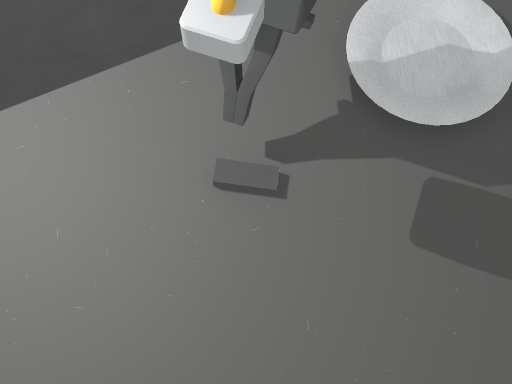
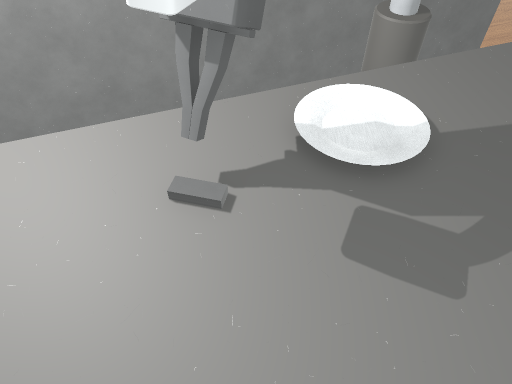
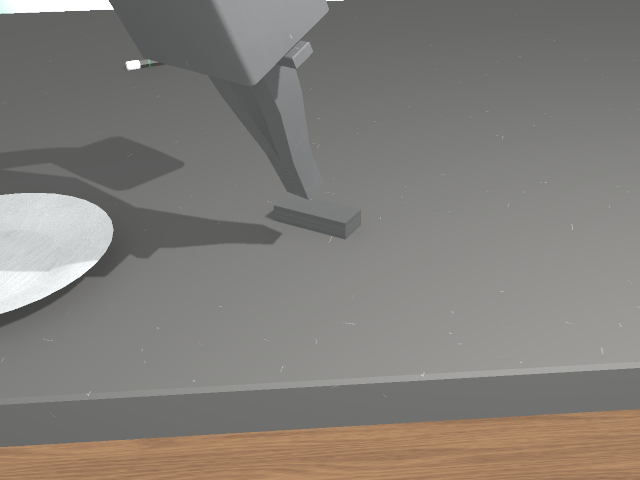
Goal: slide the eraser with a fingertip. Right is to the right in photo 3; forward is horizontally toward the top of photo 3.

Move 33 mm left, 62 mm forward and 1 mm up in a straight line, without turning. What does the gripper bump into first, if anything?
Nothing
